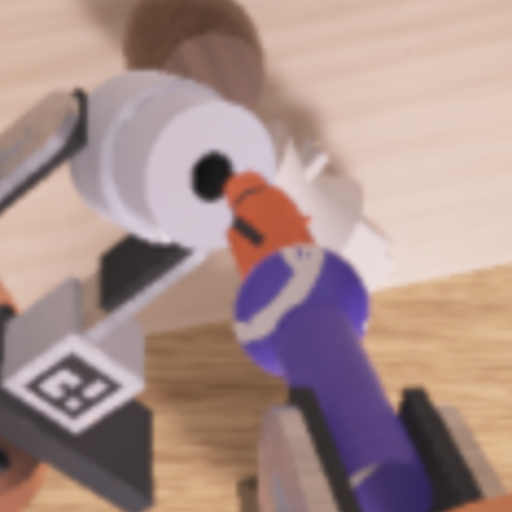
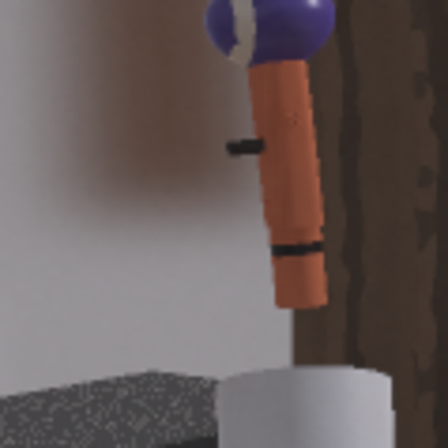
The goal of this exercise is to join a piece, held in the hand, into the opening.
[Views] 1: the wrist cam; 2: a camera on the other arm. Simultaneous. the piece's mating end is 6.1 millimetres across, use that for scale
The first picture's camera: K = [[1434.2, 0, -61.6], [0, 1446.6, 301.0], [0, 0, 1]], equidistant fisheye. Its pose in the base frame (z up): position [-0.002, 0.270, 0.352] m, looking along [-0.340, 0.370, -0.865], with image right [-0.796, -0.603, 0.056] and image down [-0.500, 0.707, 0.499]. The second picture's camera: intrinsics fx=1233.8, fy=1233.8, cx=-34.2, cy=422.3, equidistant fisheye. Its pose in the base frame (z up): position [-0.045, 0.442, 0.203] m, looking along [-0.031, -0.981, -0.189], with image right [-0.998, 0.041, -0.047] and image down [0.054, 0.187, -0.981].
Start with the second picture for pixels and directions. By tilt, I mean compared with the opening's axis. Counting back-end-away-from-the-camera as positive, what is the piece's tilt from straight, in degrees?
-22 degrees
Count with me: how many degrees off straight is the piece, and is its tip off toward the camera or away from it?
22 degrees, away from the camera.
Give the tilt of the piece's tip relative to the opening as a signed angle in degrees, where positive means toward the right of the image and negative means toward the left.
+3°
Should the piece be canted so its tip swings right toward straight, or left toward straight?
Left
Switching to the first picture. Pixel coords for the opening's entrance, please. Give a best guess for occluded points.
(212, 176)
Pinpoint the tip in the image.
(247, 191)
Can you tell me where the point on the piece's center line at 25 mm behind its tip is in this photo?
(286, 277)
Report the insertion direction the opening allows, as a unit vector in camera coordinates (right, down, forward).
[-0.32, -0.26, 0.91]
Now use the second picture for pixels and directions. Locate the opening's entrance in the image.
(303, 384)
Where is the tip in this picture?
(301, 305)
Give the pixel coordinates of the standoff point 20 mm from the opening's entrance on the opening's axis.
(296, 219)
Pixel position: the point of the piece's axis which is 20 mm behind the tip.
(284, 134)
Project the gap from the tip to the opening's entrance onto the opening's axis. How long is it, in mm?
9.4 mm
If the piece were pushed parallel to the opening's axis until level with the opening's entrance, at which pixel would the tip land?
(304, 384)
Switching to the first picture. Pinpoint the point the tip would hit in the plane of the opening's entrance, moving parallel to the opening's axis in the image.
(212, 177)
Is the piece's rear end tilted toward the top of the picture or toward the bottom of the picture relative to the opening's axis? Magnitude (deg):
17 deg down
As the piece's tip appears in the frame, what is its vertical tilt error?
Tip tilted up
